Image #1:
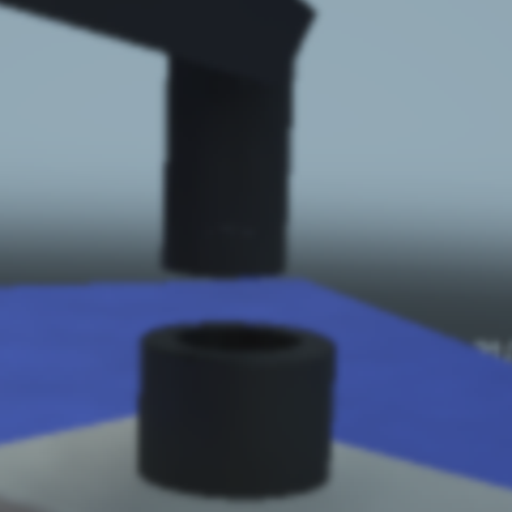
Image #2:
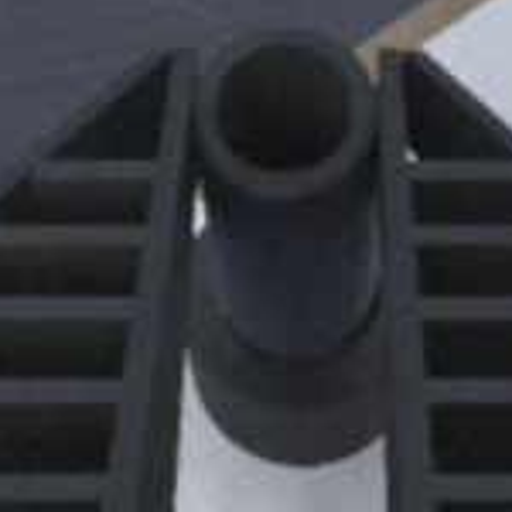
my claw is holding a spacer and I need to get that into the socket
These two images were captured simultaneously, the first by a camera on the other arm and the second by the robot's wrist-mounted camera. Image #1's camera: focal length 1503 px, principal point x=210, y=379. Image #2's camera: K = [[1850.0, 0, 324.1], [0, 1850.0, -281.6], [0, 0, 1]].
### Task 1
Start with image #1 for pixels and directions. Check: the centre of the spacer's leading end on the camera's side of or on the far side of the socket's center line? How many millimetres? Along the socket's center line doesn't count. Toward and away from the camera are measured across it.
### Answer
0.2 mm to the camera's side
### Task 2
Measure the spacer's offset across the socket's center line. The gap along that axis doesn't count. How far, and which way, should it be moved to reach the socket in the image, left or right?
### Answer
1.7 mm right
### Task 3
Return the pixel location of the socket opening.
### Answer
x=238, y=338
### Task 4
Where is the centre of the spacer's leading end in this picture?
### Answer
x=223, y=268
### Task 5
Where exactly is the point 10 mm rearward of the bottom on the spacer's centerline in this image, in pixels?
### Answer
x=227, y=164
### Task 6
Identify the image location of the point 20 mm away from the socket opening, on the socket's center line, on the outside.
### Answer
x=246, y=132
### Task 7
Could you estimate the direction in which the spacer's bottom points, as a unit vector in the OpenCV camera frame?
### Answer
[-0.03, 0.97, 0.23]
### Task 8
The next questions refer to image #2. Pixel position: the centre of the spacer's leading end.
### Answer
x=295, y=276
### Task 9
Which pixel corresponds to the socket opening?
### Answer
x=300, y=289
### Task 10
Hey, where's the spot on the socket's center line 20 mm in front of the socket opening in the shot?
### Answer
x=292, y=181
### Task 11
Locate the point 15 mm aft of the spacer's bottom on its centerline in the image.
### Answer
x=290, y=192
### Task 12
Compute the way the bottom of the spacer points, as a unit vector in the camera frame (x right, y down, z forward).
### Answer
[0.02, 0.62, 0.78]
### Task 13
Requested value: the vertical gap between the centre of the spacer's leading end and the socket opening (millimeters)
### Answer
6.9
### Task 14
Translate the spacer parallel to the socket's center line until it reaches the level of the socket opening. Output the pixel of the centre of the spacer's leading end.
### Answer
x=298, y=309
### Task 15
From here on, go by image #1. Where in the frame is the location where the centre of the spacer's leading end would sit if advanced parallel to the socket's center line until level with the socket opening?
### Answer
x=221, y=338
